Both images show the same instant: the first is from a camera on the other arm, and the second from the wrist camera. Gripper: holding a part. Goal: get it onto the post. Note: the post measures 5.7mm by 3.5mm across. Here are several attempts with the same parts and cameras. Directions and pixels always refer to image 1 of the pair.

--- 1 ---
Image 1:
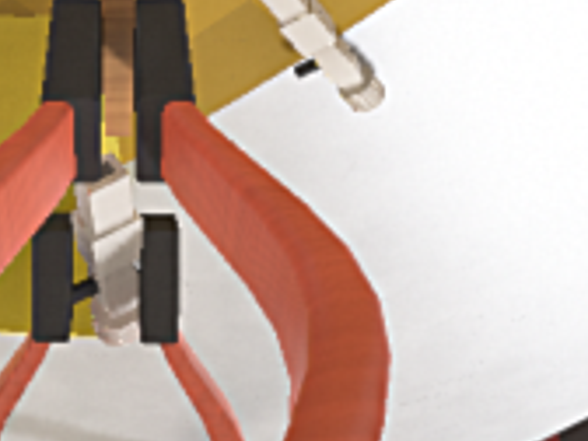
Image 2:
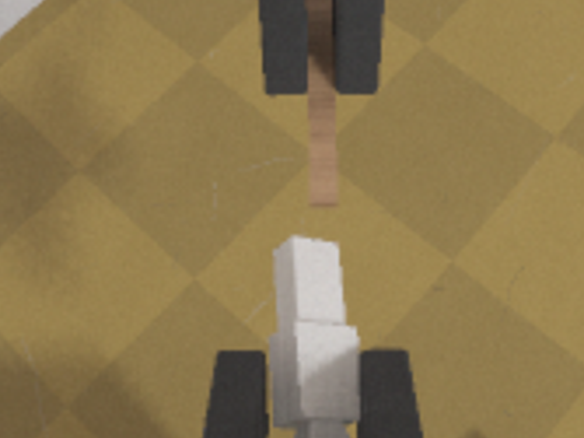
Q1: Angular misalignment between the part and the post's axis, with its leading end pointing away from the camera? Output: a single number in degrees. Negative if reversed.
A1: 8

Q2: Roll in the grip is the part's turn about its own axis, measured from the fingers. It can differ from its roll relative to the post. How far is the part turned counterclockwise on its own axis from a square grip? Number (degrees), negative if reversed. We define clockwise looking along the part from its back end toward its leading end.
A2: -30

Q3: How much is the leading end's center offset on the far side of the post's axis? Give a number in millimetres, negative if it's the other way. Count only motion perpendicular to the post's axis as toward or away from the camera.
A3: -5

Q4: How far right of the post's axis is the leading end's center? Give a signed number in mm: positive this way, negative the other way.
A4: -4

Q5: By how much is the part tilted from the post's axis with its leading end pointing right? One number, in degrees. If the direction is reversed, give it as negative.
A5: -3
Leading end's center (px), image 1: (100, 171)

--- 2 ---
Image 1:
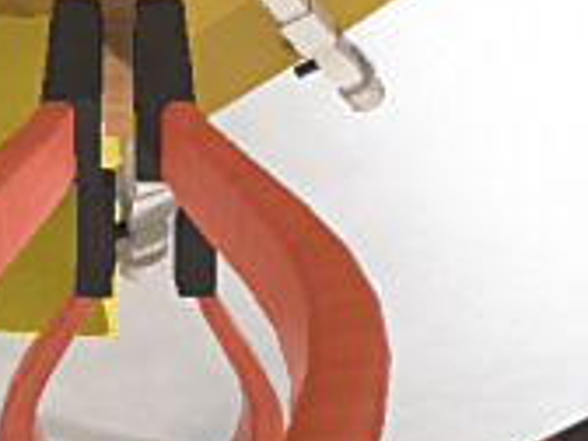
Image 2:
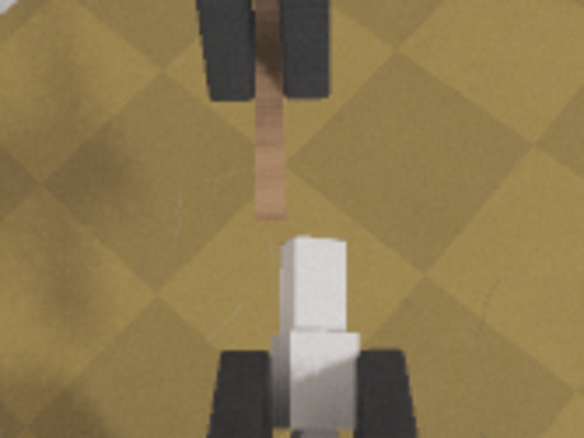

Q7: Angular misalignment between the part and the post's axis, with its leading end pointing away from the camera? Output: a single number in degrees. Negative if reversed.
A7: -3

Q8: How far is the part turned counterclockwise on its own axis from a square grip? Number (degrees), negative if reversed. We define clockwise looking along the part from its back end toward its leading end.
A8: -22

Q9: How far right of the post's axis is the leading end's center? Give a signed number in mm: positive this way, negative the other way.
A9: 8

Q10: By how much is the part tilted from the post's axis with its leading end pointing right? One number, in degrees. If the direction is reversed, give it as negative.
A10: 1
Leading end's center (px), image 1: (154, 141)

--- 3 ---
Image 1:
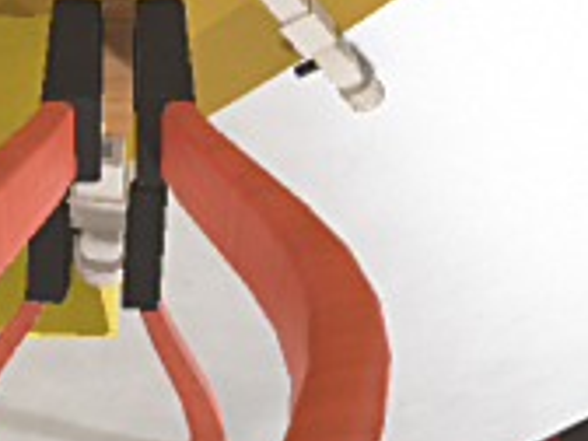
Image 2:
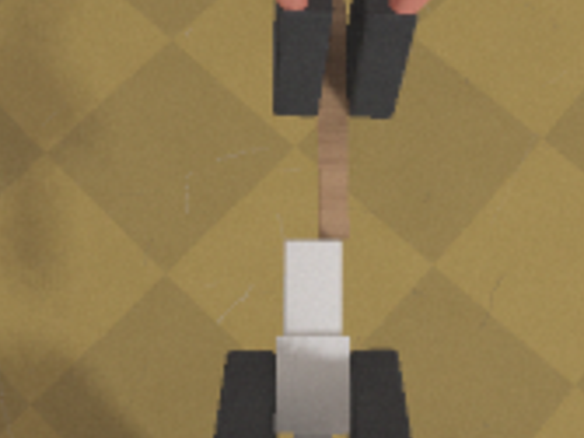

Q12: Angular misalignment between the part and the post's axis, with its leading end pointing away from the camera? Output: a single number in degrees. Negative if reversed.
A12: -3

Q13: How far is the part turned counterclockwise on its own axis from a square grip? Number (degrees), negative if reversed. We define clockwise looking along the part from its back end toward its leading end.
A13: 0

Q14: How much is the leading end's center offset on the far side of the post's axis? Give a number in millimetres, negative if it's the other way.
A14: -4

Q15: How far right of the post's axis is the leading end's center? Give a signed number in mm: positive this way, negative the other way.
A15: -4

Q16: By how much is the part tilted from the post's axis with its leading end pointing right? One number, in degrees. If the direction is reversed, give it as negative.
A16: 0
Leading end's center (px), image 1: (98, 148)

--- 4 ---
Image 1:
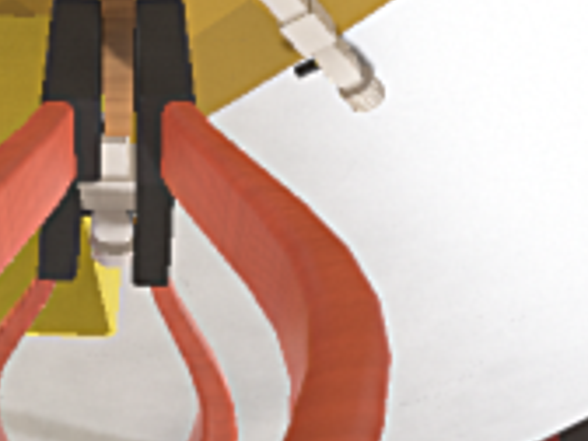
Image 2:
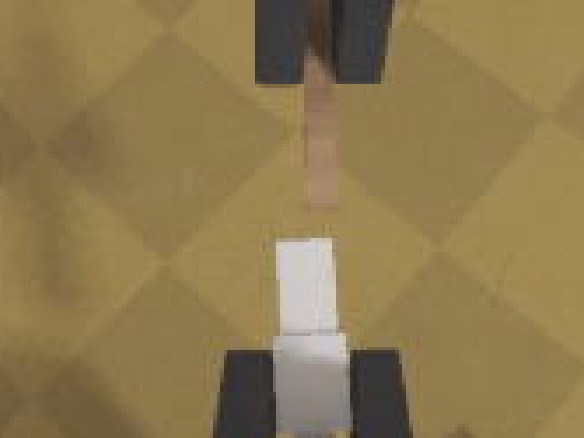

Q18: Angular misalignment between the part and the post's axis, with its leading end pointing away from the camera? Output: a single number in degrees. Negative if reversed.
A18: -3

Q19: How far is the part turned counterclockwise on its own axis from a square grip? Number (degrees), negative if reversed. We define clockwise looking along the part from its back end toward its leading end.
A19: 0

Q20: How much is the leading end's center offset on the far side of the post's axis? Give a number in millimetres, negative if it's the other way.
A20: 4

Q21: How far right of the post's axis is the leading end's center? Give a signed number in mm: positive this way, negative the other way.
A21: -3

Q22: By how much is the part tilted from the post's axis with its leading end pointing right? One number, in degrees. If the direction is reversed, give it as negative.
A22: -2
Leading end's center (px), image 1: (103, 127)
